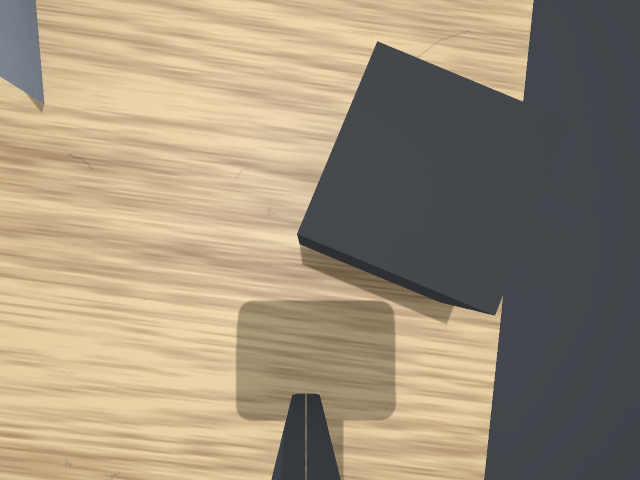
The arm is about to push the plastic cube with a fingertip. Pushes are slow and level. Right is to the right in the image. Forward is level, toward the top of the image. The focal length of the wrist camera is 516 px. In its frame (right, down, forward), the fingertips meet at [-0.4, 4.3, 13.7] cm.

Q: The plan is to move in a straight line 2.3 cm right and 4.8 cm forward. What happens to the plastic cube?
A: It slides along with almost no turn.
